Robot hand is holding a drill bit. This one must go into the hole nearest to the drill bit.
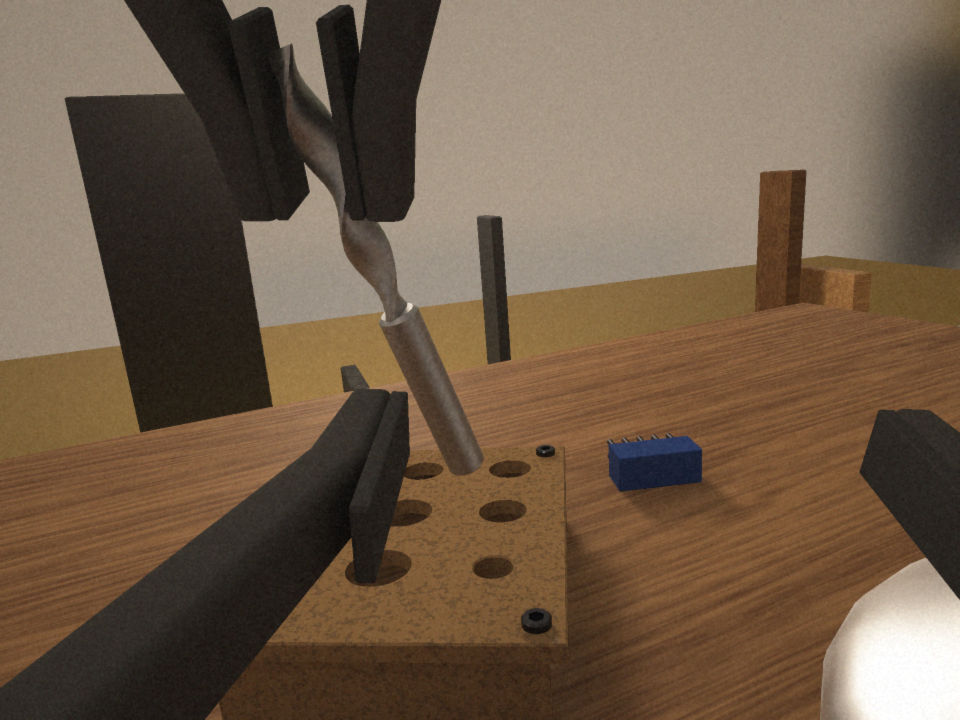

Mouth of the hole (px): [493, 566]
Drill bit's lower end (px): [467, 465]
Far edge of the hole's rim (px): [492, 556]
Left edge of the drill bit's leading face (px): [453, 469]
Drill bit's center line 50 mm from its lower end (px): [358, 228]
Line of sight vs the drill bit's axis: 55°
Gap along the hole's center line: 24.2 mm
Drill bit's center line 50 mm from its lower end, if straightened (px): [444, 198]
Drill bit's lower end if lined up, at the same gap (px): [484, 458]
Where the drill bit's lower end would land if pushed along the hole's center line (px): [477, 575]
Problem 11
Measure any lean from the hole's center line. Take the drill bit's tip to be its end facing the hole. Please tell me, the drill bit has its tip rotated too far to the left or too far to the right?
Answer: Too far to the right.
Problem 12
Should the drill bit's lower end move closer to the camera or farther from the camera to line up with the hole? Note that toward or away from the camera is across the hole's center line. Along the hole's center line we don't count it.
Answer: Farther
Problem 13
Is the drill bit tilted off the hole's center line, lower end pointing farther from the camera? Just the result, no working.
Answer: Yes
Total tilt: 21°
